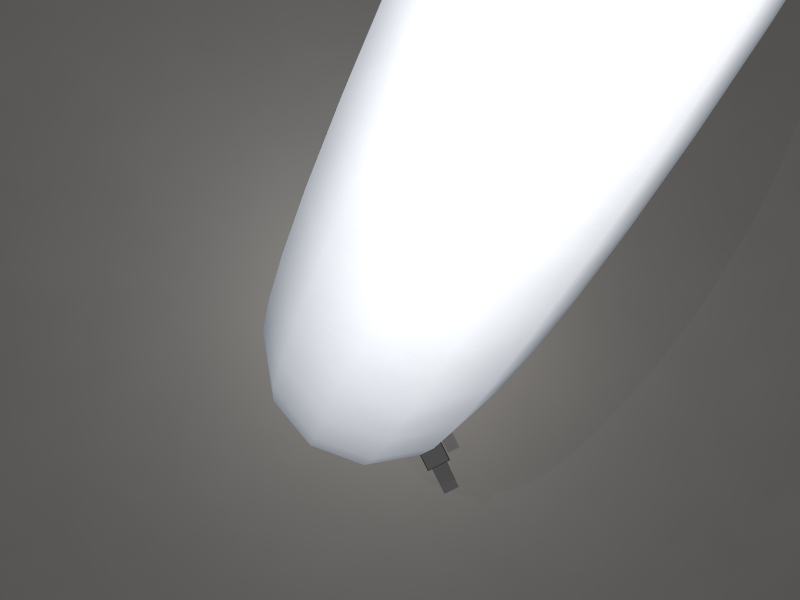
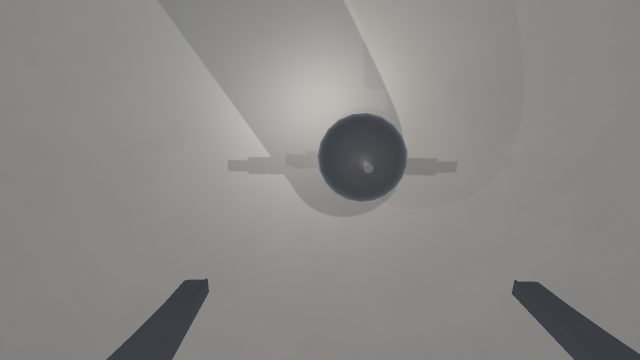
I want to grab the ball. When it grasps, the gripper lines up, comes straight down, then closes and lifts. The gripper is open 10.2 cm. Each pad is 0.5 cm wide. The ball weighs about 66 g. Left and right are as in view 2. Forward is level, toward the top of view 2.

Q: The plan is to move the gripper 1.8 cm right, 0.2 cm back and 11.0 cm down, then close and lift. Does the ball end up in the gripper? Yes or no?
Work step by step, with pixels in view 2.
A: Open fingertips: (291, 190) and (442, 191)
Their height above the table: 3.6 cm
Way in: clear.
The fingers overlap it by 1.7 cm from their tips.
They meet a corner or a slope.
That's too steep for friction to hold.
Answer: No

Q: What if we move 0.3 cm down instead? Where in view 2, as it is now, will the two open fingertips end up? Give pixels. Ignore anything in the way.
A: (211, 280) and (507, 281)

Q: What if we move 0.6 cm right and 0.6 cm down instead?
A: (231, 275) and (520, 277)

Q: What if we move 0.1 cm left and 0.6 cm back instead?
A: (206, 299) and (506, 300)

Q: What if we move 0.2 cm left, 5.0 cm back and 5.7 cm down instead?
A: (249, 302) and (433, 303)

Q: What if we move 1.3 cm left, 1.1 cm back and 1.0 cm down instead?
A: (185, 293) and (456, 294)

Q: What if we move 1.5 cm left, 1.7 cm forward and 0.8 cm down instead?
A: (168, 228) and (462, 229)

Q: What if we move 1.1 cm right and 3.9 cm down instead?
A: (262, 234) and (487, 235)

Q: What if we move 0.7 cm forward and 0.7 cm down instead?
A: (213, 257) and (504, 258)
